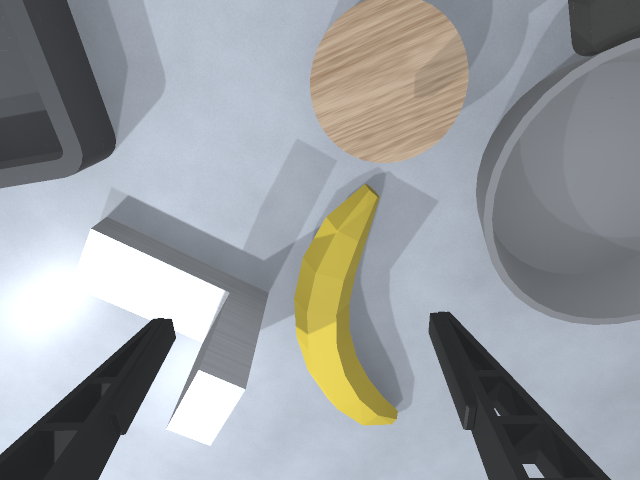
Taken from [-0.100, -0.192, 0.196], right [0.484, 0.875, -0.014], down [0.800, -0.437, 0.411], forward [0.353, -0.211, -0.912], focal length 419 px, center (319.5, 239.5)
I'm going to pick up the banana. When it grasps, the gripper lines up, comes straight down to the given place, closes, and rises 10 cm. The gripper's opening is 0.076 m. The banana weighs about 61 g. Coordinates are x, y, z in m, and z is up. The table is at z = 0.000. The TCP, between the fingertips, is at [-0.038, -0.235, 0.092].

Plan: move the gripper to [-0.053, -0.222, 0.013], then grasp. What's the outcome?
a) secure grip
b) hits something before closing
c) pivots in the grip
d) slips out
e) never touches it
e

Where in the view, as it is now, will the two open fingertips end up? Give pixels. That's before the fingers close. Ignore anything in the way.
[234, 188] and [402, 182]

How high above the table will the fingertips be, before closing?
0.013 m
